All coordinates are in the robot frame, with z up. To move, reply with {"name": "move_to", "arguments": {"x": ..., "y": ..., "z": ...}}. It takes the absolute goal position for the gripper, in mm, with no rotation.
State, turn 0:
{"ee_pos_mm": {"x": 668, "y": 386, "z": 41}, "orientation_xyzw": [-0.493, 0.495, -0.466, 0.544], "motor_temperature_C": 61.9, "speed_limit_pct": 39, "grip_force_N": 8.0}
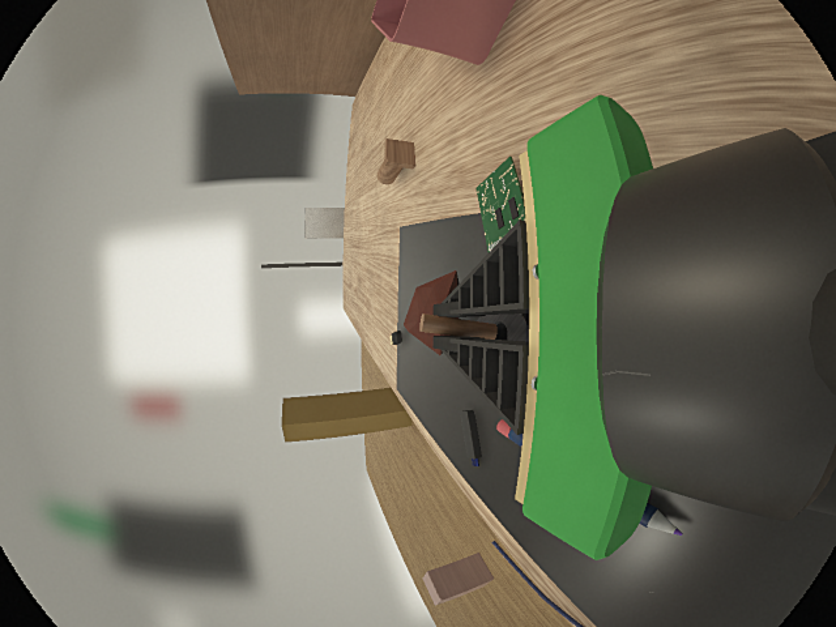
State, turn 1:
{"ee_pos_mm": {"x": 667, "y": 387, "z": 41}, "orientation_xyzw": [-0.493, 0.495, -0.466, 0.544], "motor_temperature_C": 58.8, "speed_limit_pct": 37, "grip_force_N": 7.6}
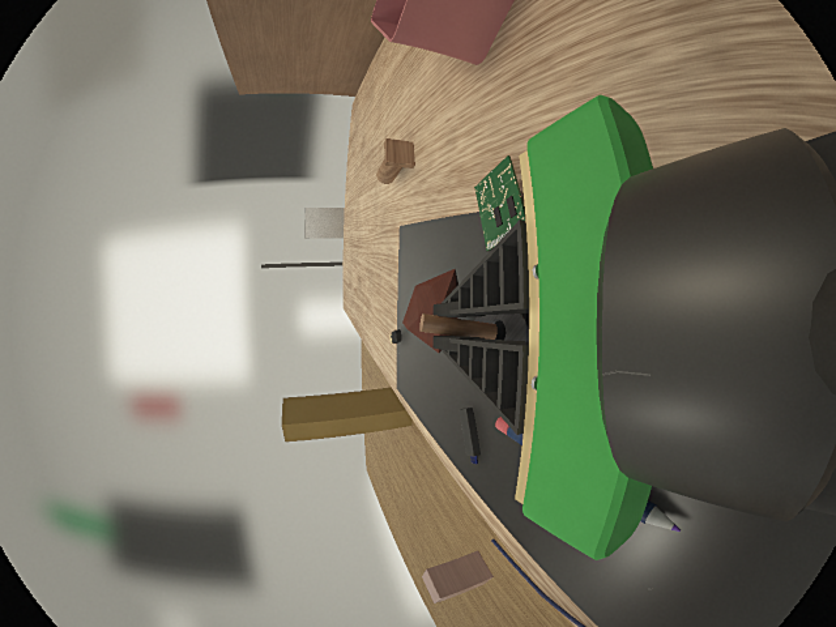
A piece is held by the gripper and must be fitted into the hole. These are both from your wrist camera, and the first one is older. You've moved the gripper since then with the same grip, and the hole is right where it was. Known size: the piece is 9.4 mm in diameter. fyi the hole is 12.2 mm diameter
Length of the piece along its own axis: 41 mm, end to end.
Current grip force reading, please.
7.6 N
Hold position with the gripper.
{"name": "move_to", "arguments": {"x": 667, "y": 387, "z": 41}}
